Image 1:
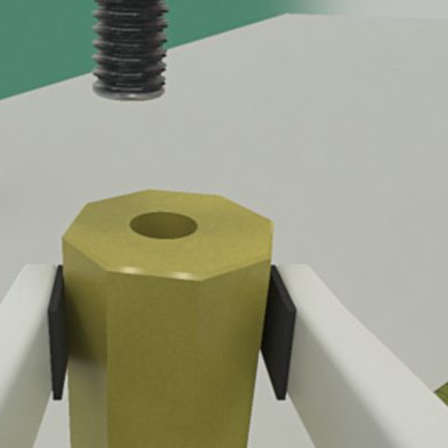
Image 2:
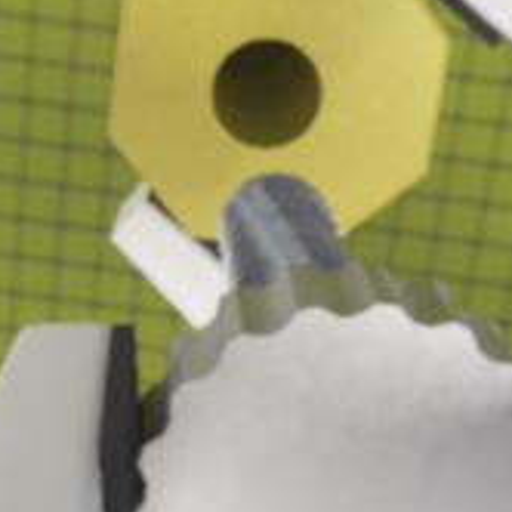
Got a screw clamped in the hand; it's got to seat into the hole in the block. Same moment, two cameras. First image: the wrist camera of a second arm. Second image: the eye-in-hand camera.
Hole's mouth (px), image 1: x=163, y=224
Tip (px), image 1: x=128, y=92
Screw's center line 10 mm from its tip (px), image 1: x=130, y=25
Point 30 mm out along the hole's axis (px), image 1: x=170, y=54
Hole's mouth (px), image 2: x=266, y=93
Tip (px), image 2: x=275, y=226
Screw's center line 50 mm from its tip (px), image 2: x=319, y=390
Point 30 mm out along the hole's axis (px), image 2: x=282, y=154
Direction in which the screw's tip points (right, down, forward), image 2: [-0.04, -0.35, 0.94]
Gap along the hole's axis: 25.1 mm
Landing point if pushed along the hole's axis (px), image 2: x=263, y=168
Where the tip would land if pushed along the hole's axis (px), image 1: x=127, y=236

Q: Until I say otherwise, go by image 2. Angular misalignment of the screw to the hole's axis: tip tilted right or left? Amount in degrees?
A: Left, 1°

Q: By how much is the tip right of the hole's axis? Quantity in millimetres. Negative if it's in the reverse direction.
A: -0.3

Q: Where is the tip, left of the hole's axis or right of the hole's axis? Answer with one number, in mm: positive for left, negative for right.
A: 0.3

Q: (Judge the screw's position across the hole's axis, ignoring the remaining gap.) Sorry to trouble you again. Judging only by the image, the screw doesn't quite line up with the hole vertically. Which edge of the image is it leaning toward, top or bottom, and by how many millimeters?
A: Bottom, 8.6 mm

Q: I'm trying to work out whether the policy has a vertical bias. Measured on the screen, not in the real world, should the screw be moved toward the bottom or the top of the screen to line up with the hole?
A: Top
